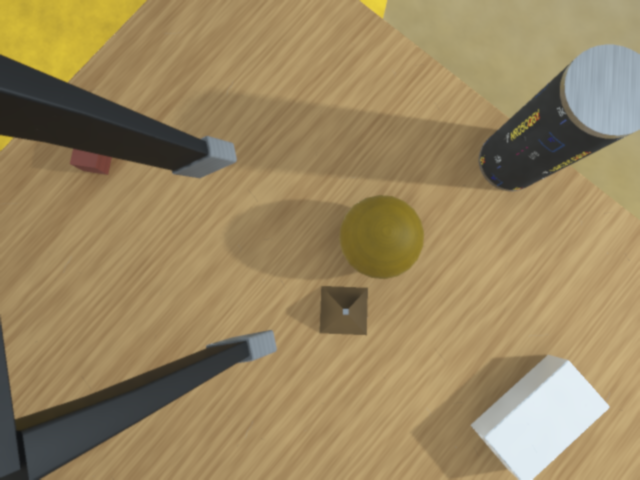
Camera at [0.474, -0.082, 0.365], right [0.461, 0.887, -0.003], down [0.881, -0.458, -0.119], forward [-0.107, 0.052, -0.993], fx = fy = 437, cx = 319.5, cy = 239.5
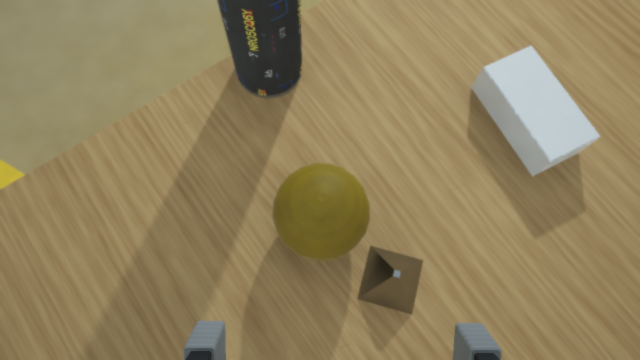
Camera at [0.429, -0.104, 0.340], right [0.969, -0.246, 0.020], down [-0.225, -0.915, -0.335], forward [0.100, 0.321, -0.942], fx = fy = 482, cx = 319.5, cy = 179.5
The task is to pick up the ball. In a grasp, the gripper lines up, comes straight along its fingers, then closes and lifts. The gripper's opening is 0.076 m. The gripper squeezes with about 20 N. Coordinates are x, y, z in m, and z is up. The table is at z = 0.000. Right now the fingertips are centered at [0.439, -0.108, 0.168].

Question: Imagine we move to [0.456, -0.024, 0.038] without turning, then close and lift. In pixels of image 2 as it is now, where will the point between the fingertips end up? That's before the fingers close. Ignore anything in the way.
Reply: [321, 213]

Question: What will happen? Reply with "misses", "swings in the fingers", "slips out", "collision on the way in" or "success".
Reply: success

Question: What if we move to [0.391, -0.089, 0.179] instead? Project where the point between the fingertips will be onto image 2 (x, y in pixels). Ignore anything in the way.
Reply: [180, 333]

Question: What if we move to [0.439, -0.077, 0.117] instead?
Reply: [315, 284]

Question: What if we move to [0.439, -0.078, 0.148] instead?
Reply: [316, 275]

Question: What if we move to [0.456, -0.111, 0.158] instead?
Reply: [389, 351]
